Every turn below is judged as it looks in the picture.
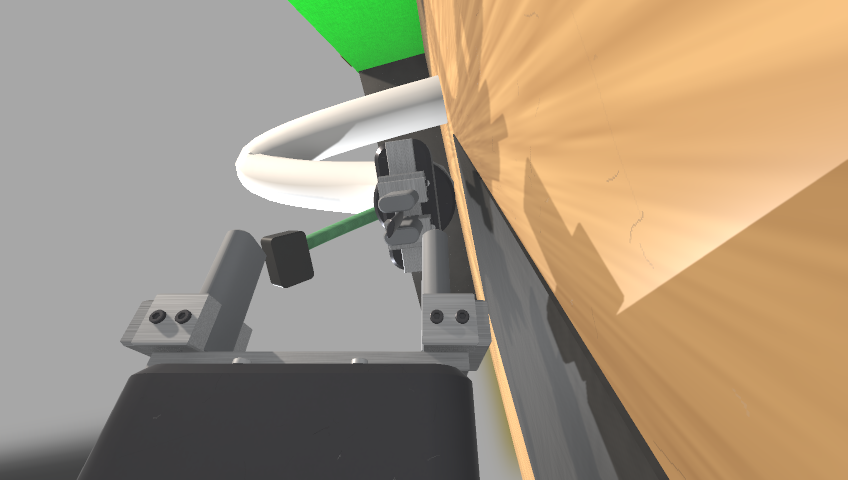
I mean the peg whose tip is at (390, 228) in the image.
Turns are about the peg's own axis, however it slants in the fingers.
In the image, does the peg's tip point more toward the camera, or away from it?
Toward
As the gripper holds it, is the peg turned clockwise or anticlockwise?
Clockwise
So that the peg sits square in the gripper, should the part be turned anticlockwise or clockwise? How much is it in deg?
Anticlockwise, 21.7 degrees
